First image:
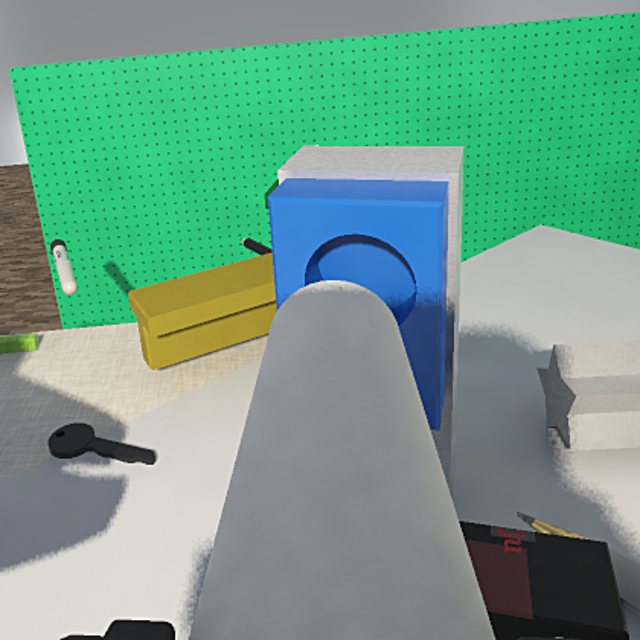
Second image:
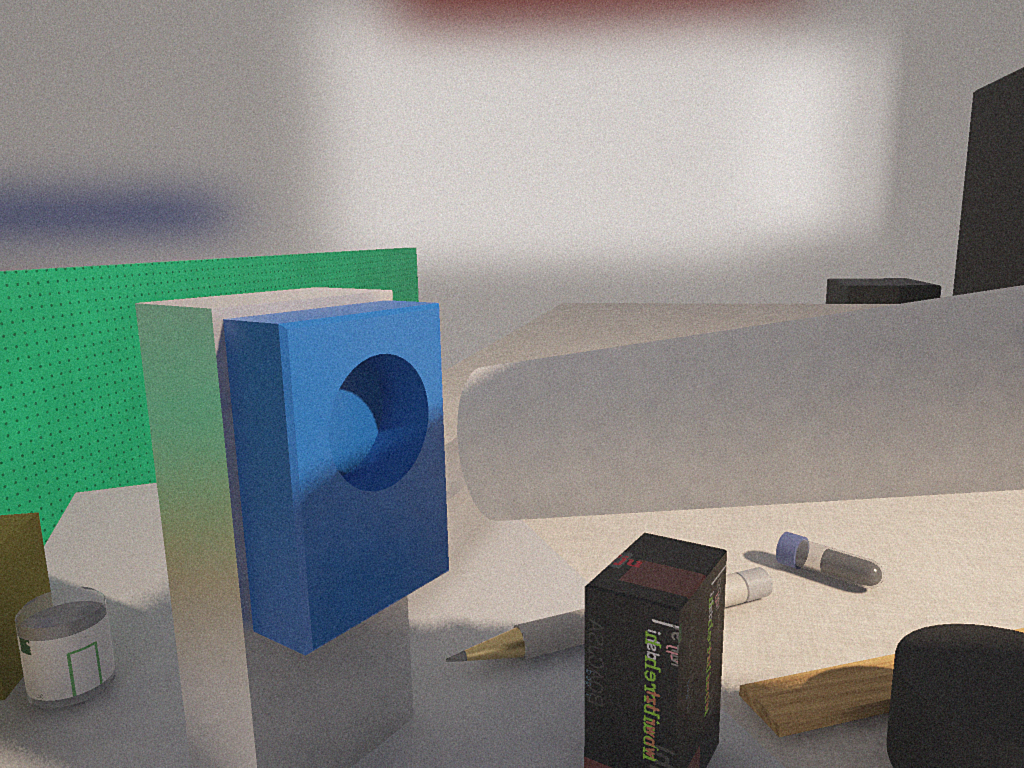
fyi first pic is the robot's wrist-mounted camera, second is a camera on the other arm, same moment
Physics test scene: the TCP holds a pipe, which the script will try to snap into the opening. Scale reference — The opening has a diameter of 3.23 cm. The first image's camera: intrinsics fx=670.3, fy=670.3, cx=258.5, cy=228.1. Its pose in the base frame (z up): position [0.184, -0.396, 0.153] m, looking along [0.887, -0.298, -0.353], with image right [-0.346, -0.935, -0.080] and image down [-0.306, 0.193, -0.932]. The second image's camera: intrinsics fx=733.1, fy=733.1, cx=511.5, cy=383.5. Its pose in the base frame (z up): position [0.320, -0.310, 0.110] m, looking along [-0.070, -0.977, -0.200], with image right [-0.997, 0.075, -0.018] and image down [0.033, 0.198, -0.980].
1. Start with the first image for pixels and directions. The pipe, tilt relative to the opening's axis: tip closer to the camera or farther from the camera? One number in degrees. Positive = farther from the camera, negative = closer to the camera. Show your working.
Tip at [334, 343]
50 mm back along its center line: [336, 446]
If it were straight, that would be at [271, 486]
The difference has a component of 56.2 px closer to the camera
At about 4.32 px/mm, that's 56.2 / 4.32 = 13.0 mm
Its back end leans asin(13.0 / 50) = 15° that way, so its tip points farther from the camera
Answer: 15
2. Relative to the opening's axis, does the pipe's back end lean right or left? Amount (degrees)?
8° right
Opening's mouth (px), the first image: [359, 286]
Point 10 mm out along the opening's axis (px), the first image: [352, 302]
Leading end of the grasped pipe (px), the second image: [493, 442]
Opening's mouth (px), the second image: [382, 422]
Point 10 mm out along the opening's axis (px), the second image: [414, 428]
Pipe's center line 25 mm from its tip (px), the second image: [609, 430]
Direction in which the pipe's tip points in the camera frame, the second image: [-0.91, 0.13, 0.39]
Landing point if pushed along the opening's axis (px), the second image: [382, 422]
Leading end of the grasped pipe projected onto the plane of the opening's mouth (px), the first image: [359, 286]
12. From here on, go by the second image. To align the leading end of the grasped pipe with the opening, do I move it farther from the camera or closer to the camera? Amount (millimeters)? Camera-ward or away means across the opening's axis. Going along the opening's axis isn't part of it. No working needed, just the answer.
0.0 mm
